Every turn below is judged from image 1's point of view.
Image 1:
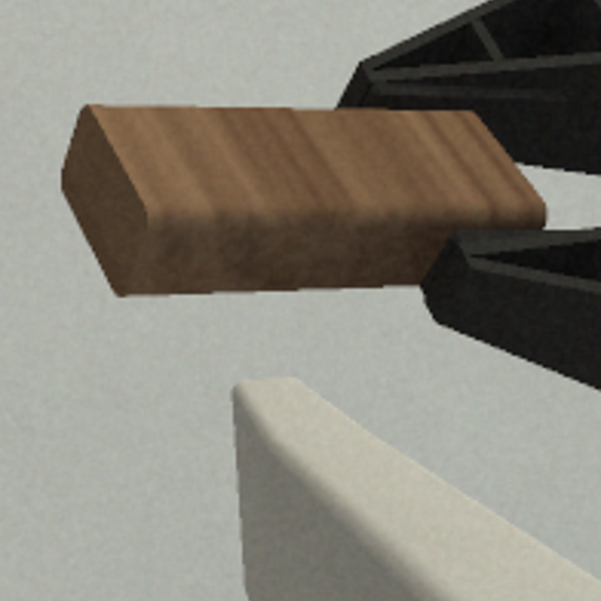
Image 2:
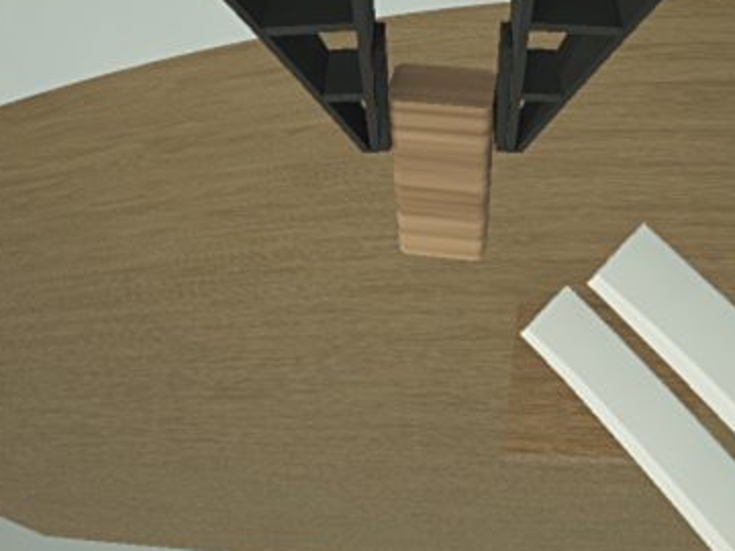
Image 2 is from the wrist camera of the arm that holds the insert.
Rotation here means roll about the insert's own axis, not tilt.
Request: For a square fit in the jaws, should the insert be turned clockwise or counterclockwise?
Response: Clockwise
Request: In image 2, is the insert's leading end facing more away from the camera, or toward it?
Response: Away
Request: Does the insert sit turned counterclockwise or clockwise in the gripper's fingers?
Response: Counterclockwise
